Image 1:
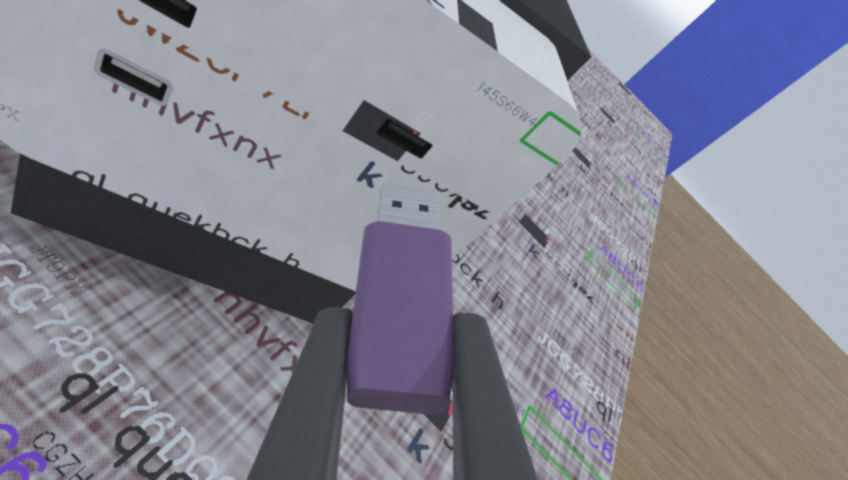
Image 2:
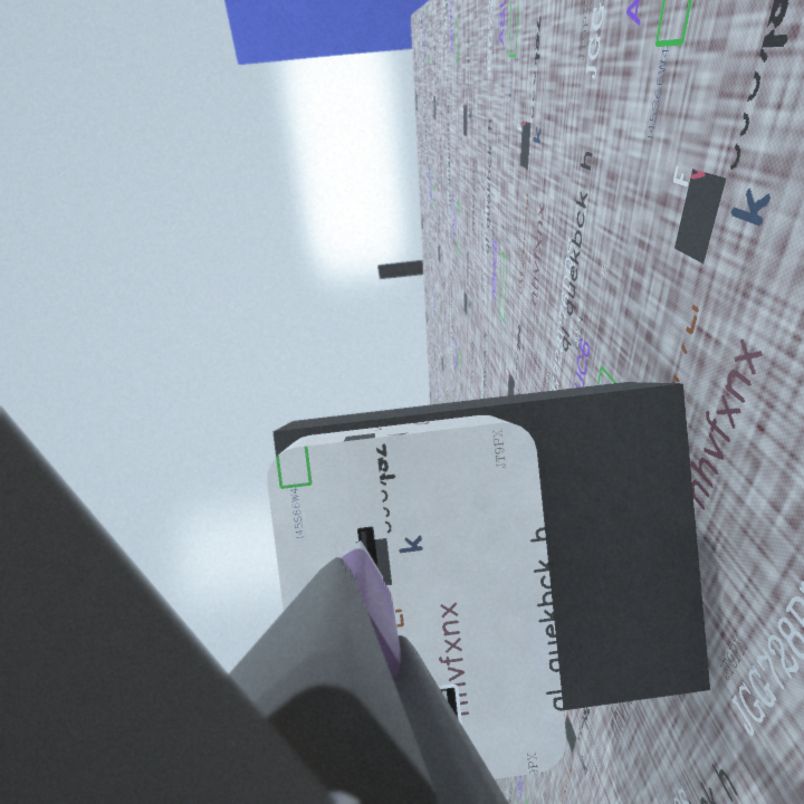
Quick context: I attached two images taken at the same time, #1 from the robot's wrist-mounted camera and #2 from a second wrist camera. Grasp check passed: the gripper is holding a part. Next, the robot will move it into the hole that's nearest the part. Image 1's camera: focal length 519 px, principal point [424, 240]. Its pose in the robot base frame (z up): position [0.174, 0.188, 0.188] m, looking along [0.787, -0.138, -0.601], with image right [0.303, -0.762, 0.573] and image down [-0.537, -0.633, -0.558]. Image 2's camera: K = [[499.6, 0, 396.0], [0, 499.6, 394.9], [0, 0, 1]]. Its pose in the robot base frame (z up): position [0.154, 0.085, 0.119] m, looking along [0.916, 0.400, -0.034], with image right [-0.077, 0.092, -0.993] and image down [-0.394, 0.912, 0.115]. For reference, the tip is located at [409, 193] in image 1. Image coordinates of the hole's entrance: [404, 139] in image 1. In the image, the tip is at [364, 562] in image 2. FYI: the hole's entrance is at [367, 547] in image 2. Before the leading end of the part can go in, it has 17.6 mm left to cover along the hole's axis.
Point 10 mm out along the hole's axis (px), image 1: [403, 167]
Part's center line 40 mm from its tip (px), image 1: [399, 373]
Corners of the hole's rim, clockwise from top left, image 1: [387, 117], [433, 145], [421, 159], [375, 133]
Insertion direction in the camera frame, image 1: [0.01, -0.73, 0.69]
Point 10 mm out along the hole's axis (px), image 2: [366, 558]
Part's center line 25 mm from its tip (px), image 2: [366, 602]
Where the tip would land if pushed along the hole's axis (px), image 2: [366, 541]
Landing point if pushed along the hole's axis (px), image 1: [411, 142]
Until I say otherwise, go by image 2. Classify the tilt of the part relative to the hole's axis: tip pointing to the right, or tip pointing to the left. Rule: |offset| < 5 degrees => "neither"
neither
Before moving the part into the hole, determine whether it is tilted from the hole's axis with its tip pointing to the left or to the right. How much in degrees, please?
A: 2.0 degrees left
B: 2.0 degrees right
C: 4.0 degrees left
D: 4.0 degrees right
A
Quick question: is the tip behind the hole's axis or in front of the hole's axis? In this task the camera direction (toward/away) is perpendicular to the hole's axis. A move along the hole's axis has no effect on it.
In front
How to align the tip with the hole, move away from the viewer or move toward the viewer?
Away
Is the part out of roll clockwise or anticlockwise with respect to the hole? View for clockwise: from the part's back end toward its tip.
Anticlockwise
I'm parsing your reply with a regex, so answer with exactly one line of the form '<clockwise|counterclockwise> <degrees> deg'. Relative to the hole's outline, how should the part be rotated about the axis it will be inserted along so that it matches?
clockwise 24.0 deg
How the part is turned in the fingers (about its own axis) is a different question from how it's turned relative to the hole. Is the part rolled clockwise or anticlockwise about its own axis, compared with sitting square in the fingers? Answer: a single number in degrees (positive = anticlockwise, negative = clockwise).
-7.7
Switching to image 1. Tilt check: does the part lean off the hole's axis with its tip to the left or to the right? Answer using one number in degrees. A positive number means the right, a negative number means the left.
0.4
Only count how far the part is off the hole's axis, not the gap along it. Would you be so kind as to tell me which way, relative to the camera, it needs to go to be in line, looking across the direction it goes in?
Toward the camera
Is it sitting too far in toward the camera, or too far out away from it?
Too far out away from it
